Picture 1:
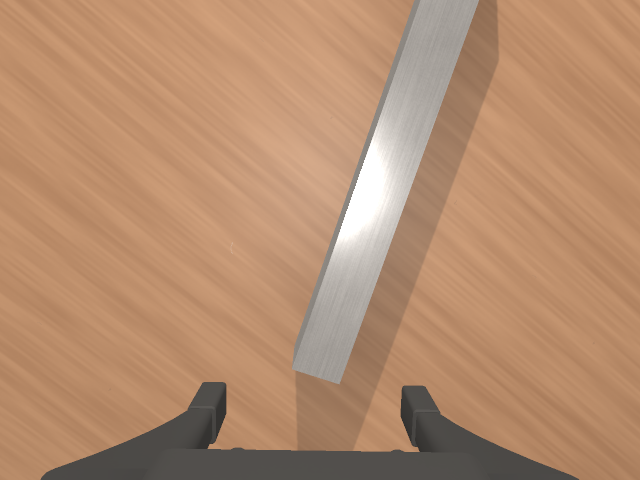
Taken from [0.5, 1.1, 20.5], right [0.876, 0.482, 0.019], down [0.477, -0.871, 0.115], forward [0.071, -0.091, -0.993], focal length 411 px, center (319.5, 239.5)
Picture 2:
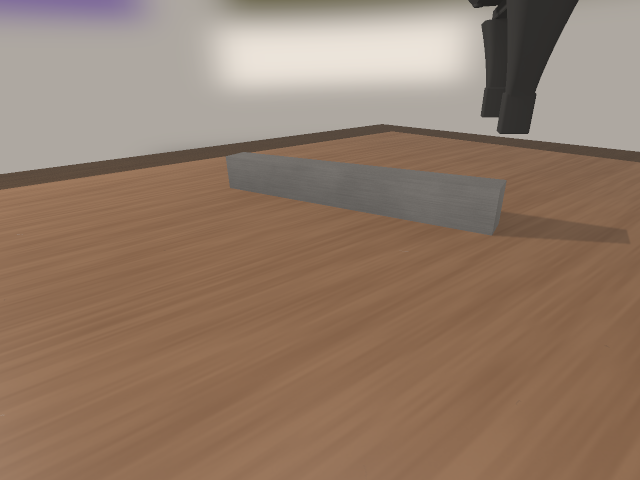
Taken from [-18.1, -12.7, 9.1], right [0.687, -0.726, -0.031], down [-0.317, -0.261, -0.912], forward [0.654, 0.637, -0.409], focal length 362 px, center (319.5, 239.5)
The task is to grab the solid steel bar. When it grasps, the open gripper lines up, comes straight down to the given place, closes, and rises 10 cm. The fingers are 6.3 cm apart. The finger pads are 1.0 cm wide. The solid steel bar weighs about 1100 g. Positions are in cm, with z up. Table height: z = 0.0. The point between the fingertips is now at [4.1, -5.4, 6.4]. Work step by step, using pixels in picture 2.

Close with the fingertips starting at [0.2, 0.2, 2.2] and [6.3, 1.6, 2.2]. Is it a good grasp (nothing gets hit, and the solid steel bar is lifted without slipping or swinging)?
Open fingertips: [373, 194] and [405, 172]
Their height above the table: 2.2 cm
Way in: clear.
The fingers overlap it by 0.7 cm from their tips.
Width at the pads: 2.3 cm
Once gripped, the pads press on it head-on.
Weight: about 1100 g
Center of mass: [341, 184], 4.2 cm horizontally from the middle of where it's gripped
That's more twist than the pads can resist.
Answer: No
